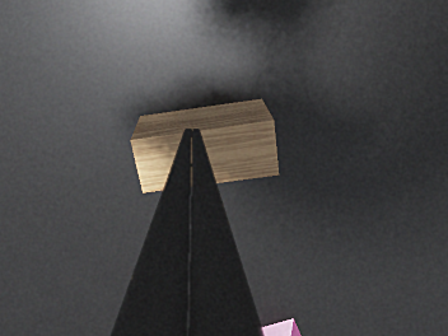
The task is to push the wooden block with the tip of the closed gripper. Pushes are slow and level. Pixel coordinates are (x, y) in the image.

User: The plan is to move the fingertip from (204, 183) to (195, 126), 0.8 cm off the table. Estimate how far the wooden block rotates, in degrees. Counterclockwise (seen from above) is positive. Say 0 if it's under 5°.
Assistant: -25
